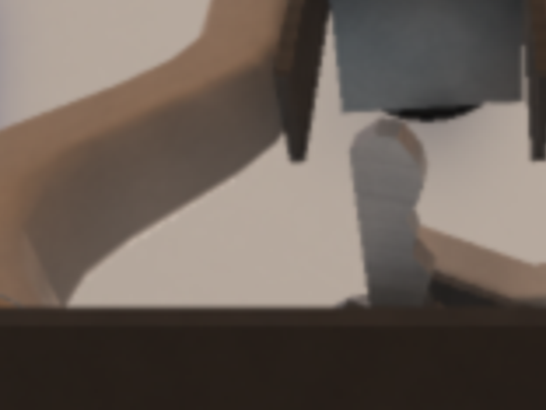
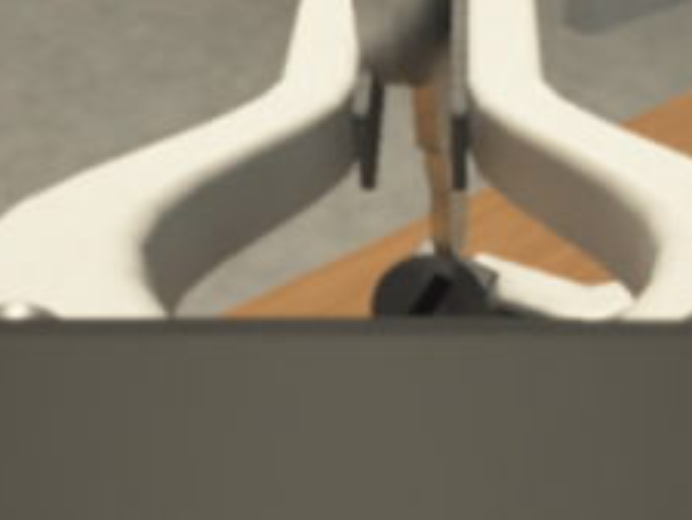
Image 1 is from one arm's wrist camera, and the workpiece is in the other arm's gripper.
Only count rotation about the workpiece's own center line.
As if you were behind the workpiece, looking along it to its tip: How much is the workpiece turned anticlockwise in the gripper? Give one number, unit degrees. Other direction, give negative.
-13
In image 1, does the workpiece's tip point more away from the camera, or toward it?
toward
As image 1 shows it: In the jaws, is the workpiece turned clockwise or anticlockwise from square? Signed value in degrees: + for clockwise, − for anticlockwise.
-13
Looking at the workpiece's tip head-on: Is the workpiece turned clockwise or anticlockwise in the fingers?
anticlockwise
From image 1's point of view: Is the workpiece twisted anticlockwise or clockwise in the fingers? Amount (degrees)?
anticlockwise, 13°
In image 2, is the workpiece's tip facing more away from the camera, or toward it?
away
